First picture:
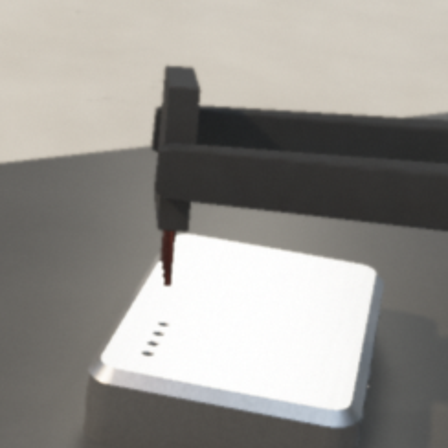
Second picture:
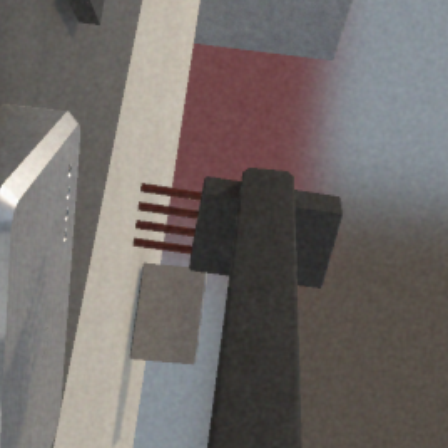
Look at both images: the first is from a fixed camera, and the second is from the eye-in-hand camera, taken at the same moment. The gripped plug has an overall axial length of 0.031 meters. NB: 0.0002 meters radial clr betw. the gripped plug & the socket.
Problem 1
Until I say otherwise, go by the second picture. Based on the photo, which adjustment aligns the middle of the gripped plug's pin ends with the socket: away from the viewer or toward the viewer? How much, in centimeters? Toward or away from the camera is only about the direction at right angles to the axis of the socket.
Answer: 0.01 cm away
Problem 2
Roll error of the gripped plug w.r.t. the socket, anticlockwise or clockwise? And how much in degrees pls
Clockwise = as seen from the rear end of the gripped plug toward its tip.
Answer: 14.9° anticlockwise
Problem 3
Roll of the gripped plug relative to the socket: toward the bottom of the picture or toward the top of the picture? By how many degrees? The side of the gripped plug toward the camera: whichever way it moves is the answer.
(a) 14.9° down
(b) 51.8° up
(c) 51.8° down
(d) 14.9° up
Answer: a
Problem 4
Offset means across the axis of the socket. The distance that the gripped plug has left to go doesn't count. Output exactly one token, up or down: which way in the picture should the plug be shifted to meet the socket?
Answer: up
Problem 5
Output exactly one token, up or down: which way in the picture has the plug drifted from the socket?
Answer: down
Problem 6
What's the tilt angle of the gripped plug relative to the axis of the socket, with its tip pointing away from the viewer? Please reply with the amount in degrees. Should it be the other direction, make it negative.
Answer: -3.0
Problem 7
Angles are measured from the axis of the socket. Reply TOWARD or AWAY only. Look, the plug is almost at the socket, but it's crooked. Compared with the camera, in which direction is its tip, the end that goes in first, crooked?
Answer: TOWARD
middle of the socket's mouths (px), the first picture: x=155, y=338
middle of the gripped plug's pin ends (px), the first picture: x=165, y=273
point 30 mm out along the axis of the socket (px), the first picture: x=175, y=152
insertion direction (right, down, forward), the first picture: [-0.11, 0.96, 0.24]
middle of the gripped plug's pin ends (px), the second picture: x=137, y=215
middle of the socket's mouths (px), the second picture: x=67, y=202
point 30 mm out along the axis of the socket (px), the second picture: x=264, y=223
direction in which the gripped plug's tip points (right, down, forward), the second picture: [-0.98, -0.16, -0.14]
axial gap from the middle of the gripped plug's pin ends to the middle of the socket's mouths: 1.05 cm
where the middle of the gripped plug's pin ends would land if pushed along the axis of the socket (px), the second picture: x=66, y=207
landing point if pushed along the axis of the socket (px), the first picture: x=159, y=336
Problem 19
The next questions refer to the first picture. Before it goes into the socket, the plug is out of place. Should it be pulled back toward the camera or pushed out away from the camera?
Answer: Pulled back
